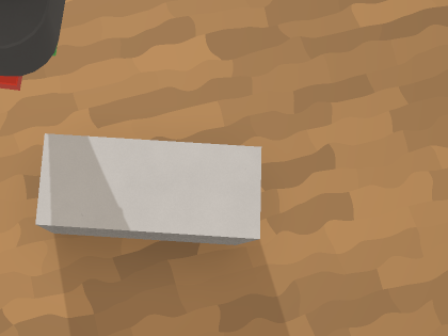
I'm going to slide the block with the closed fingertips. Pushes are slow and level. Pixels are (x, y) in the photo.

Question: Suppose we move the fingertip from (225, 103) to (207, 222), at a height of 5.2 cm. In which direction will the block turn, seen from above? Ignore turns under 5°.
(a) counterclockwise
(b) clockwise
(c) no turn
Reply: b
